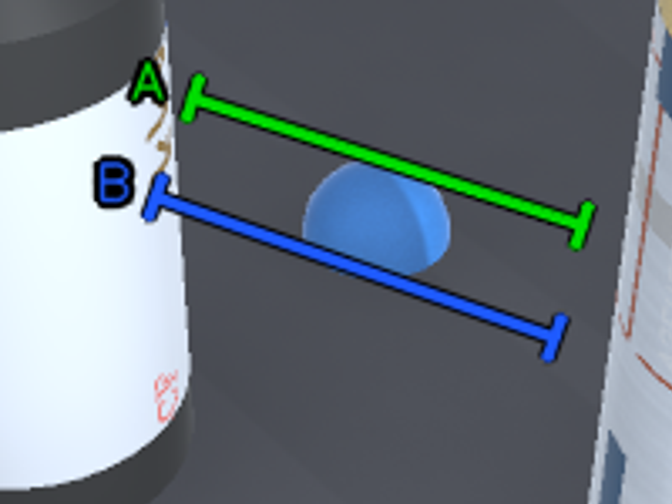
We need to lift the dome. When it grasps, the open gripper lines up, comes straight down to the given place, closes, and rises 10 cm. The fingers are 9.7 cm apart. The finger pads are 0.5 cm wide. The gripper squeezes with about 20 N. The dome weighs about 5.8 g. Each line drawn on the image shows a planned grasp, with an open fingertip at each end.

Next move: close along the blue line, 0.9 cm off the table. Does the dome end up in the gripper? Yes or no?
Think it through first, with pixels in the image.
Open fingertips: (155, 197) and (554, 337)
Way in: clear.
Between the pads: nothing. They close 0.6 cm to the side of it.
Answer: No
